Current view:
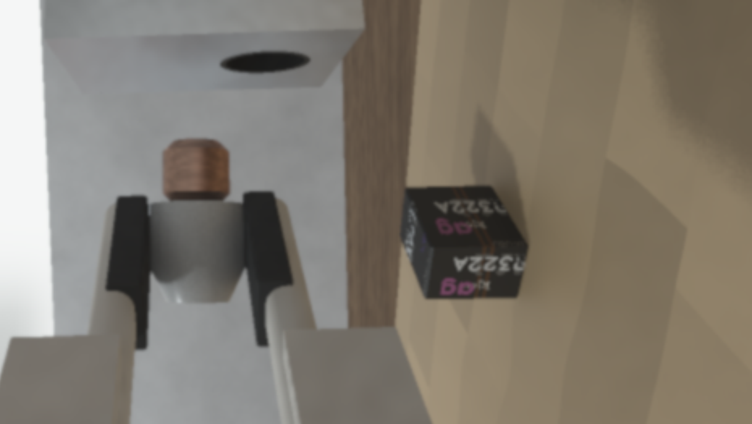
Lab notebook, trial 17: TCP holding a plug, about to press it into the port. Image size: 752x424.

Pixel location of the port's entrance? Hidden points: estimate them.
(264, 62)

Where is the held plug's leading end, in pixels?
(195, 141)

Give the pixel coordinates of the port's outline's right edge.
(304, 61)

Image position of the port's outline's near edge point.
(266, 52)

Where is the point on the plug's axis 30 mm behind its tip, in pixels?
(197, 279)

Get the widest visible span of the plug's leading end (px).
46 px

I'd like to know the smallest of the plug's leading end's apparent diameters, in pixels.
7 px

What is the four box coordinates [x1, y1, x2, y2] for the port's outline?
[225, 52, 304, 71]

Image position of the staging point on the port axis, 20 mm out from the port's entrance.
(271, 161)

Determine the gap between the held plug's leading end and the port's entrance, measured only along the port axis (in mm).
12.5 mm

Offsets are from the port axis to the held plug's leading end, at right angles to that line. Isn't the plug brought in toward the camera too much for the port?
No

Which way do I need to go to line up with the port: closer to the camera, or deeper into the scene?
Closer to the camera.

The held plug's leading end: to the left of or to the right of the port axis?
Left

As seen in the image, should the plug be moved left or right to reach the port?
Right

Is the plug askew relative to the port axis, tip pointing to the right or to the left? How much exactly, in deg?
Right, 1°

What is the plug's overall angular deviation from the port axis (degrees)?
1°
